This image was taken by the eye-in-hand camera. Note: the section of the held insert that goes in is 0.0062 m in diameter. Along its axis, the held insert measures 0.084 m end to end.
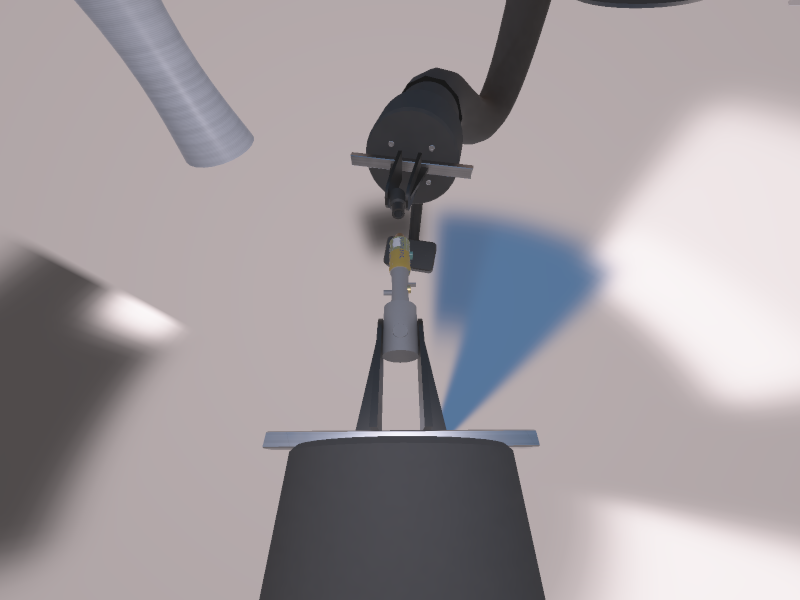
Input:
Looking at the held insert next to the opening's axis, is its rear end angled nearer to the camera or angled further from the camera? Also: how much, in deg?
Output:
0 deg
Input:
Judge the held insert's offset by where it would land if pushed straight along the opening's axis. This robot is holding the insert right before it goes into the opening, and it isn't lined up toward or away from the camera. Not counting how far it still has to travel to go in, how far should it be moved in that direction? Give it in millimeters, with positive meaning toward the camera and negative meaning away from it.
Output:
-1.4 mm
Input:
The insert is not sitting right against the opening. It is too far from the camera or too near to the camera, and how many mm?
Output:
Too near to the camera, by 1.4 mm.
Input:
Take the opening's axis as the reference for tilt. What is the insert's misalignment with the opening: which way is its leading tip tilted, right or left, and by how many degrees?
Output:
Right, 2 degrees
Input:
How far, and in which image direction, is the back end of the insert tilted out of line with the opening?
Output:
2° to the left
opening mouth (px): (398,213)
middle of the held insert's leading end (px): (399,236)
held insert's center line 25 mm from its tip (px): (399,264)
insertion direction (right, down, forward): [-0.04, -0.82, 0.56]
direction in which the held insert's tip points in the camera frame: [-0.01, -0.83, 0.56]
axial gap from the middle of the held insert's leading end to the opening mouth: 25.1 mm
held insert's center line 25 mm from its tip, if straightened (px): (401,264)
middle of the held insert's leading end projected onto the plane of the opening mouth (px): (398,212)
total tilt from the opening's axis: 2 deg
